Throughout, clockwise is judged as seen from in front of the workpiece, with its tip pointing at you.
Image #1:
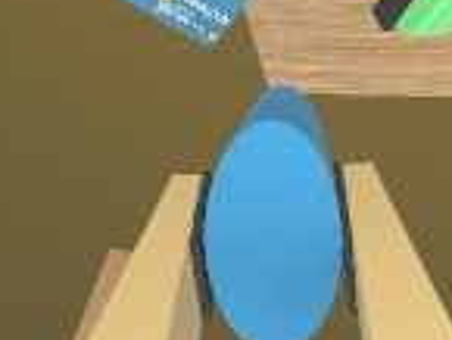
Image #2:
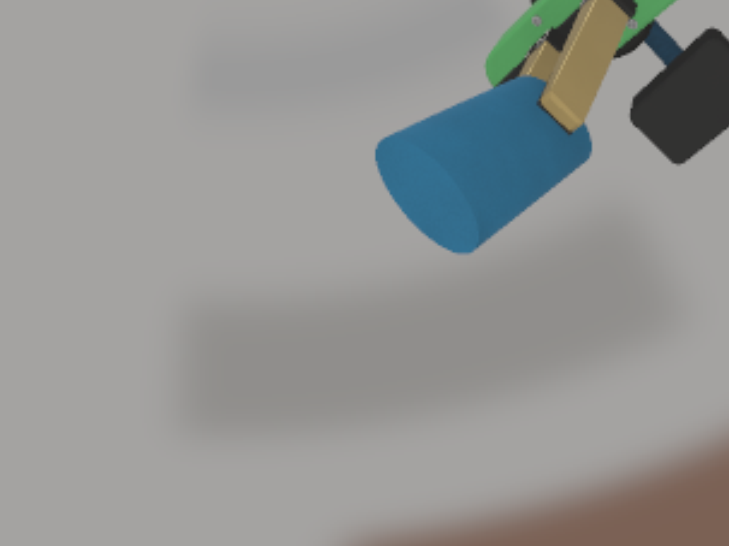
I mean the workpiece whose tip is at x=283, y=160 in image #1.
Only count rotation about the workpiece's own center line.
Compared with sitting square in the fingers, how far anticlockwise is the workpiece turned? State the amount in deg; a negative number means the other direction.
4
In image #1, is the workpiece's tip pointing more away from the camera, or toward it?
Away
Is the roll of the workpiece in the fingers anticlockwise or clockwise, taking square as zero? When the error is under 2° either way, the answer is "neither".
Anticlockwise
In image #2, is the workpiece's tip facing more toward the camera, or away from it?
Toward
